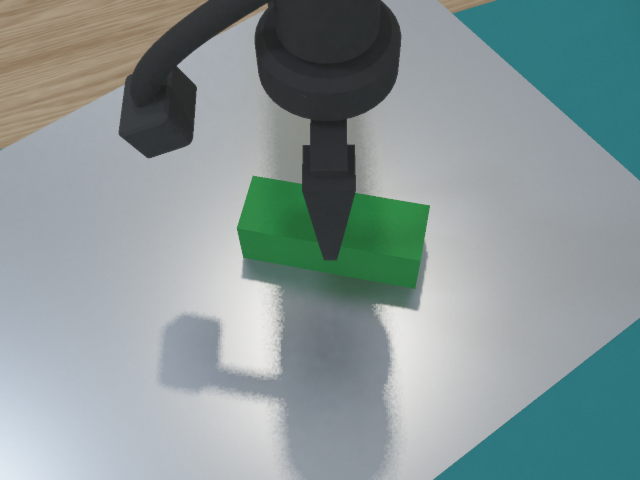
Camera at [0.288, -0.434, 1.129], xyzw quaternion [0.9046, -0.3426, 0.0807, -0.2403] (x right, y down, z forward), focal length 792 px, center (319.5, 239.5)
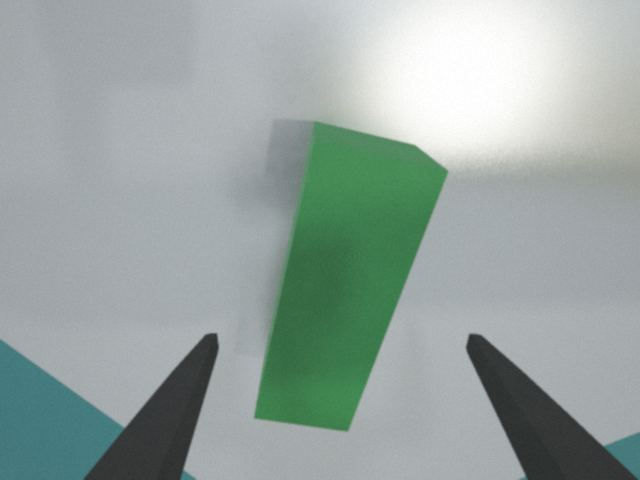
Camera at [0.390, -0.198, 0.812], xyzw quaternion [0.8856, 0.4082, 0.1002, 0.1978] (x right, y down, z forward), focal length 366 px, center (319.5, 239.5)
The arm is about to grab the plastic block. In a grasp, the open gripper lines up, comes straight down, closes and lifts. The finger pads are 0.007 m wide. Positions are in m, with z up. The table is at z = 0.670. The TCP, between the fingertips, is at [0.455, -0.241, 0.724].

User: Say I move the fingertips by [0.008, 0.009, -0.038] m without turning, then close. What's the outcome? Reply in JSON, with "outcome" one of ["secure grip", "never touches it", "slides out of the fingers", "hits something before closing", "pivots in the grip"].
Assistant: {"outcome": "secure grip"}

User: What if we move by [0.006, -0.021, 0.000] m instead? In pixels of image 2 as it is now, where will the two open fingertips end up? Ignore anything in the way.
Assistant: [188, 384] and [421, 384]

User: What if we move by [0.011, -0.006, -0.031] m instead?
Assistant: [246, 311] and [437, 312]

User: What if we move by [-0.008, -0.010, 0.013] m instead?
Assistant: [158, 373] and [436, 373]

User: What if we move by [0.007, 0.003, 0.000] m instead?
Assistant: [241, 348] and [486, 349]
